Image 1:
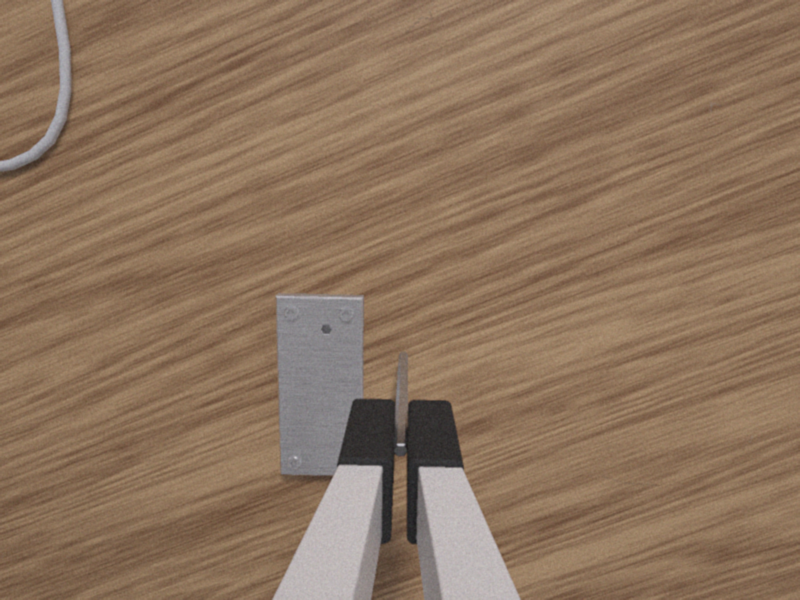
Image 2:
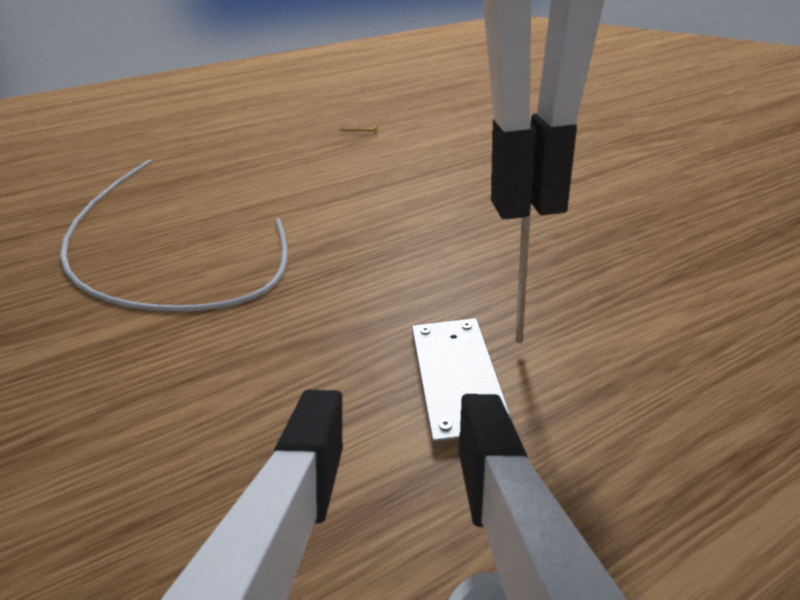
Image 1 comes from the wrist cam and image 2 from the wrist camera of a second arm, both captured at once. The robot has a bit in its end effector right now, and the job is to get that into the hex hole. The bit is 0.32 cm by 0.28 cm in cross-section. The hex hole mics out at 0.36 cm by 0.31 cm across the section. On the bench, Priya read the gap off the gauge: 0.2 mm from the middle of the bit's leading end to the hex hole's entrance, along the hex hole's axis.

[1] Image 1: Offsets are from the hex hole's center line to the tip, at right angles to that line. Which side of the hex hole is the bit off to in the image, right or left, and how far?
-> Right, 27.7 mm
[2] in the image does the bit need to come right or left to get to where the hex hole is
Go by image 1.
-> left
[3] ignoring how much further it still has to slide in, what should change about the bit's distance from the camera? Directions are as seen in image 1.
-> make it closer
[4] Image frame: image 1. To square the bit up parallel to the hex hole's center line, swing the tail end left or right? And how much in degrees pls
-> right, 1 degree
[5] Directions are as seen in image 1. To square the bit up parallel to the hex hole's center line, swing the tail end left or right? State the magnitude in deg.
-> right, 1 degree
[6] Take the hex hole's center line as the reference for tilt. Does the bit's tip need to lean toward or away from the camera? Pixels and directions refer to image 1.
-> It needs to lean toward the camera.
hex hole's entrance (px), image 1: (326, 329)
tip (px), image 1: (403, 355)
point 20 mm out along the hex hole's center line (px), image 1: (317, 346)
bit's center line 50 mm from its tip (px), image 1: (401, 409)
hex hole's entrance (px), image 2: (453, 336)
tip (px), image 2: (519, 341)
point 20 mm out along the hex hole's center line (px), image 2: (452, 298)
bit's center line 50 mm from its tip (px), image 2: (525, 234)
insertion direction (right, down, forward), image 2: [0.08, 0.82, 0.57]
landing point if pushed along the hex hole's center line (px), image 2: (519, 341)
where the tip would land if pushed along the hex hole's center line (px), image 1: (403, 355)
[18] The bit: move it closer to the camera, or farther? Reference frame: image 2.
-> Farther
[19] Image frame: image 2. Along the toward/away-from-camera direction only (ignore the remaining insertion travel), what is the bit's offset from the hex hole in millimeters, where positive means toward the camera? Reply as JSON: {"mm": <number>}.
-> {"mm": 2.0}
